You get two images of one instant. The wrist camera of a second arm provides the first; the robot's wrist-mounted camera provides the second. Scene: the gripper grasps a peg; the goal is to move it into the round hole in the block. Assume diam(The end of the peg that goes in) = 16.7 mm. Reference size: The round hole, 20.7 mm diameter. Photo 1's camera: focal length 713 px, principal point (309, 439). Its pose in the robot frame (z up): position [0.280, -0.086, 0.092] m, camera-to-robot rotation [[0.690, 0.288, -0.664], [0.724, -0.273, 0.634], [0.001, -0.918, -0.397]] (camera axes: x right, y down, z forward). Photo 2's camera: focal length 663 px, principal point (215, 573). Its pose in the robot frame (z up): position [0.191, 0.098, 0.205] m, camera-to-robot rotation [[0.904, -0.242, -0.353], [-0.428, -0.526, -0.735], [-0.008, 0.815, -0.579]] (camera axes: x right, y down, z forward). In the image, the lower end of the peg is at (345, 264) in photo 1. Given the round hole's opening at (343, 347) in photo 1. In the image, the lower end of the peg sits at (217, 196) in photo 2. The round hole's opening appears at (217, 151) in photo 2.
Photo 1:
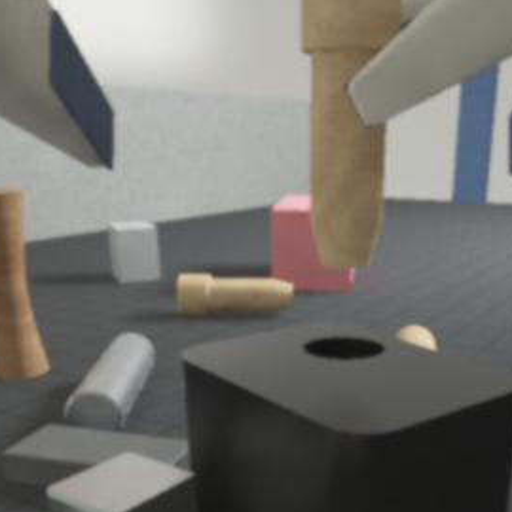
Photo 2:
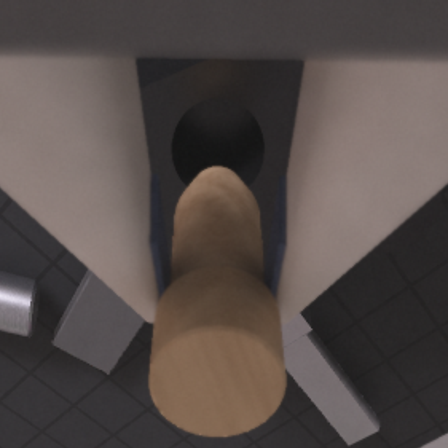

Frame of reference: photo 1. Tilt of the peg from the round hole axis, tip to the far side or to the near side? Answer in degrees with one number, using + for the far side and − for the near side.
0
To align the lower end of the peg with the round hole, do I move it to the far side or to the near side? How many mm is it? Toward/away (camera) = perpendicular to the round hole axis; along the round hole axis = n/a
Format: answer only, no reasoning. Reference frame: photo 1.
0.0 mm
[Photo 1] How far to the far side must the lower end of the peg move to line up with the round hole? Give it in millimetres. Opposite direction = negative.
0.0
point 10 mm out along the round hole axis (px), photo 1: (344, 307)
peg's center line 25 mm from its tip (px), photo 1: (347, 150)
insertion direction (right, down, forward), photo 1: [0.00, 0.92, 0.40]
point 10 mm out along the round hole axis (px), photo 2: (217, 172)
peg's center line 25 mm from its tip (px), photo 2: (217, 262)
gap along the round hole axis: 20.3 mm
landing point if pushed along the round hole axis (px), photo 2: (218, 151)
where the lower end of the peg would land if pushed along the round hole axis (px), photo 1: (343, 347)
